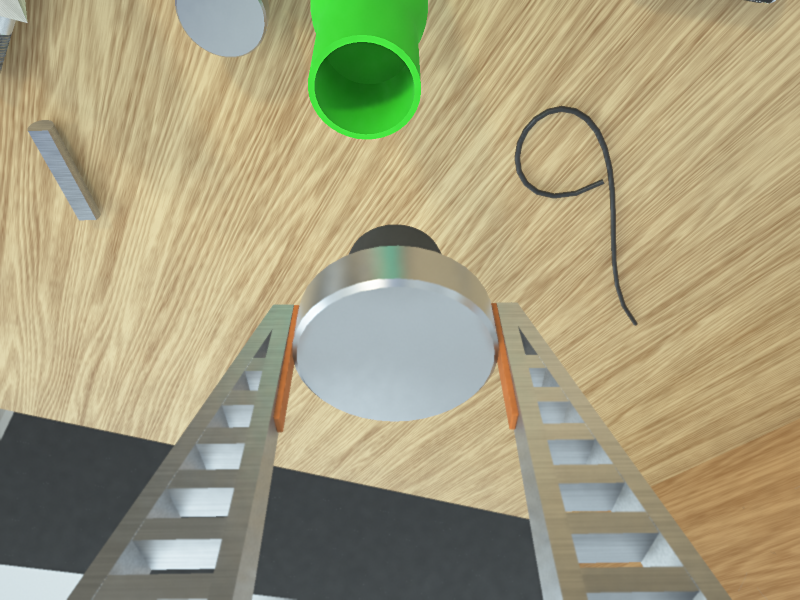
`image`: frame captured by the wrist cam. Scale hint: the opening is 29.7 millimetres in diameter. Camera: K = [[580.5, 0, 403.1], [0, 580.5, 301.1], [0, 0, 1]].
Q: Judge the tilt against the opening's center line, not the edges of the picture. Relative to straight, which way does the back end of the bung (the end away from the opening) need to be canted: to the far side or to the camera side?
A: Far side
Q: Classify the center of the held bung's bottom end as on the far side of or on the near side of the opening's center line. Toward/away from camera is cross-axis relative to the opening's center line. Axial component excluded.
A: Far side
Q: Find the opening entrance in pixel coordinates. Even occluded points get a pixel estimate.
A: (364, 91)
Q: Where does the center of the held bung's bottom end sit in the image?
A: (395, 263)
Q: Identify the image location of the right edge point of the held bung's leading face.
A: (441, 264)
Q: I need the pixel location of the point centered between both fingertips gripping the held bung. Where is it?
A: (395, 311)
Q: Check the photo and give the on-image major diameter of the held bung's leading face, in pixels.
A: 93
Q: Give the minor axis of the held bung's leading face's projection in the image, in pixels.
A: 73
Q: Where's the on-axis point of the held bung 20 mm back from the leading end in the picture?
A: (395, 321)
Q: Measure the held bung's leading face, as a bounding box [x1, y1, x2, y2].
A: [348, 224, 441, 297]
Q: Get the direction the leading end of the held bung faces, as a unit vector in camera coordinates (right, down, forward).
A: [-0.02, -0.67, 0.75]
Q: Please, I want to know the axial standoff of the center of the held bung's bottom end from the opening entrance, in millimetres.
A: 64.0
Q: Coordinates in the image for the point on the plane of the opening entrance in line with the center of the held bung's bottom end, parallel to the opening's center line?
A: (394, 111)
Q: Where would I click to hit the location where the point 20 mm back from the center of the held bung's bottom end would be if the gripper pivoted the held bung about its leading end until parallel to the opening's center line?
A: (395, 330)
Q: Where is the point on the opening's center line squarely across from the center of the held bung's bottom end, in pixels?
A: (356, 241)
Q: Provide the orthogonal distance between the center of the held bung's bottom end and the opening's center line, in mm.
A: 11.2
